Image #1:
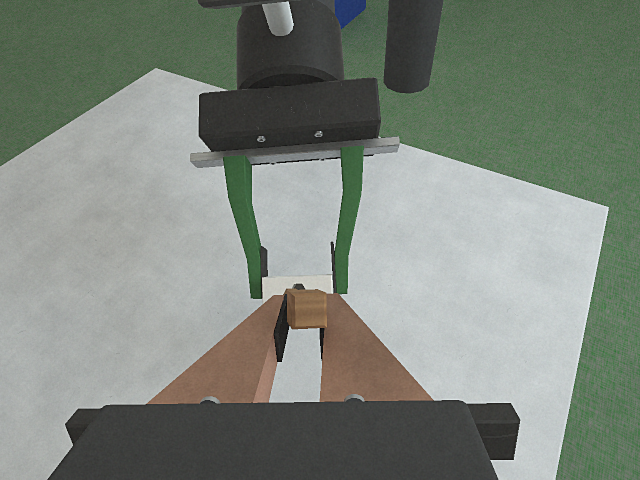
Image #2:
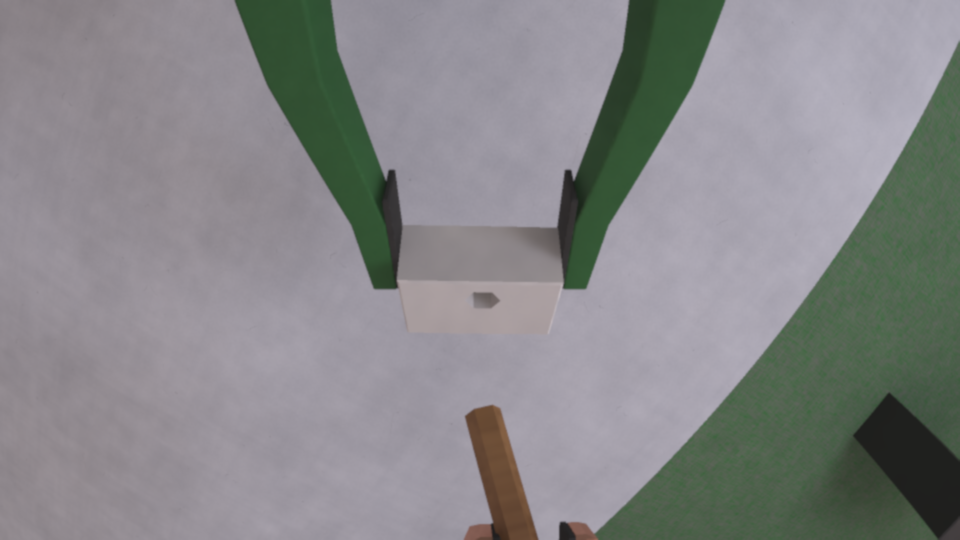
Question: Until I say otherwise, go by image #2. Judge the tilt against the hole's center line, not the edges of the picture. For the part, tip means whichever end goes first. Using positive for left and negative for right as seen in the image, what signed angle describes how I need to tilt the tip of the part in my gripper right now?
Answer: -14°
